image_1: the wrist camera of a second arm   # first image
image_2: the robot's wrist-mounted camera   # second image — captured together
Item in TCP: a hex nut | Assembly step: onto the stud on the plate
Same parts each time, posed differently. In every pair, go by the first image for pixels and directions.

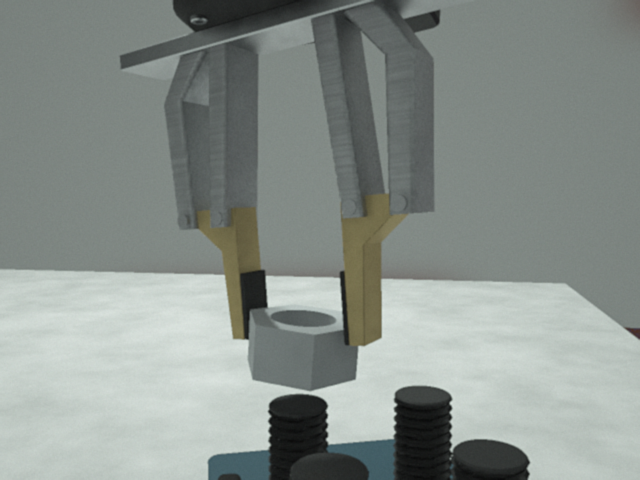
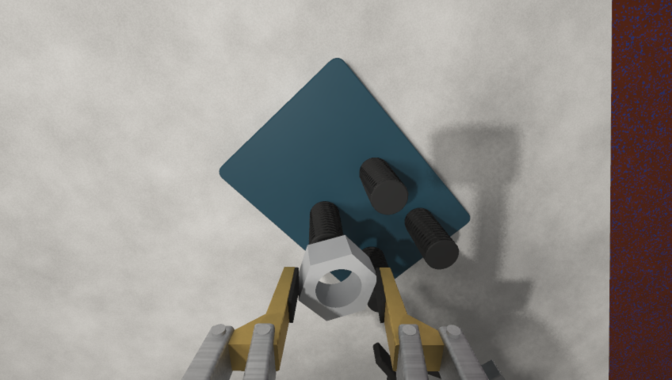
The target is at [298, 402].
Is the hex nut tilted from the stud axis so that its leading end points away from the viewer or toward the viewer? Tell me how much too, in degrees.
away, 2.8°

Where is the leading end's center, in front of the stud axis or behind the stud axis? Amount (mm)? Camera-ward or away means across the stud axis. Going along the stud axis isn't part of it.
in front, 3 mm
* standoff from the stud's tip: 12 mm

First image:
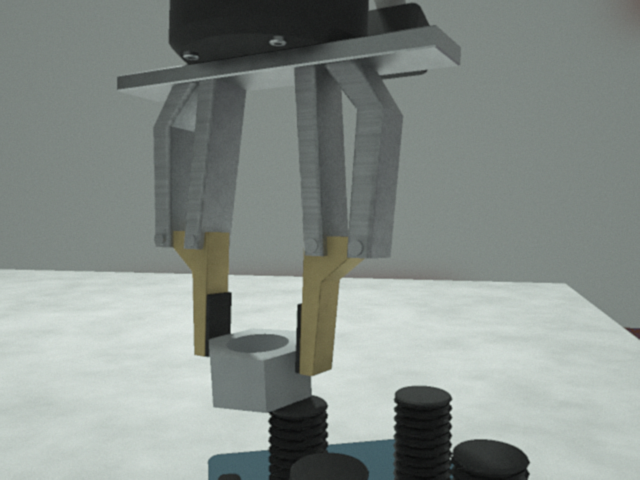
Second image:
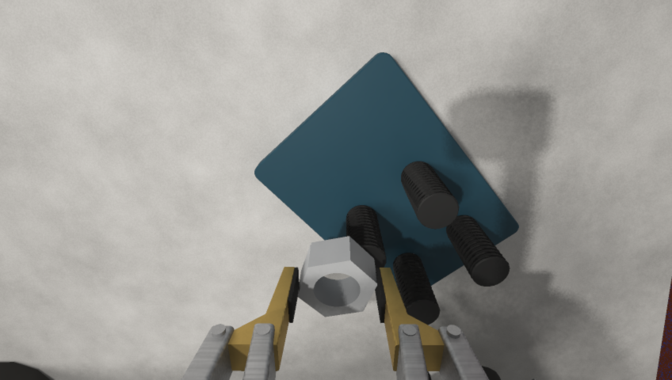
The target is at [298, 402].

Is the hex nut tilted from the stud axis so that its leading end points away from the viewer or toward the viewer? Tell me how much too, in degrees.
away, 3.2°

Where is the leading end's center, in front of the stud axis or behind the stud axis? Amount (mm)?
behind, 8 mm
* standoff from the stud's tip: 1 mm

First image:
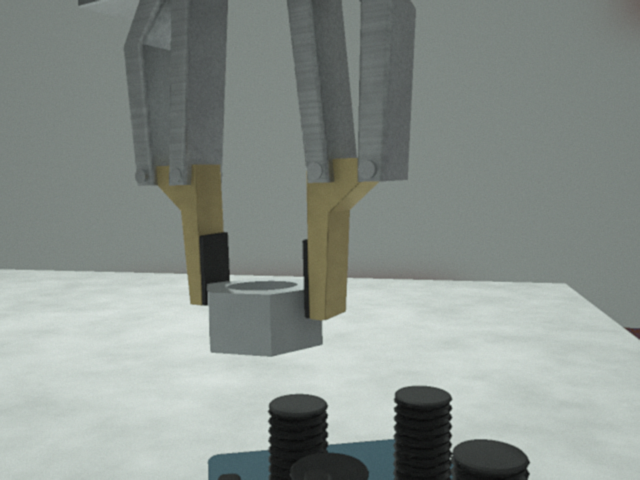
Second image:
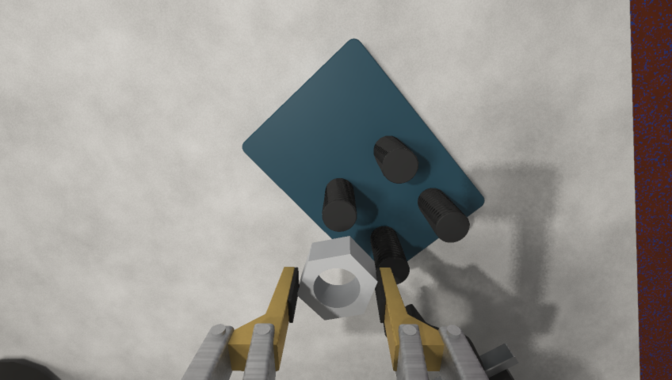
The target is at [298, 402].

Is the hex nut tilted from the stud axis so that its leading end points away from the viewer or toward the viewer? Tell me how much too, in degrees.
toward, 0.7°

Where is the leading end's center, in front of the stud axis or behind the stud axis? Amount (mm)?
in front, 14 mm
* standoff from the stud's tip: 24 mm
